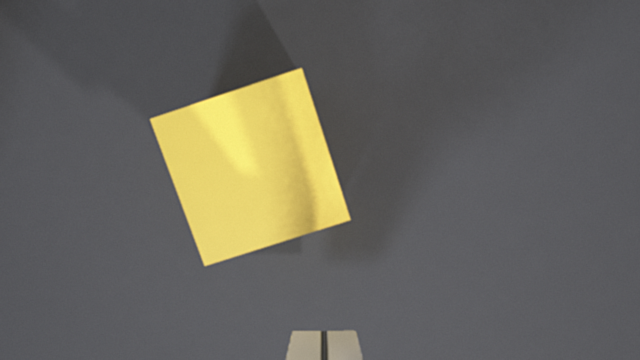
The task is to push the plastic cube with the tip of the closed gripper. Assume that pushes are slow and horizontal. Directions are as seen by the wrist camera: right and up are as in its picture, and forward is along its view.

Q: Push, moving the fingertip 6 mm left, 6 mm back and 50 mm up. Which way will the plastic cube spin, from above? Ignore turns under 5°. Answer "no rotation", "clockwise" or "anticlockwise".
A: anticlockwise
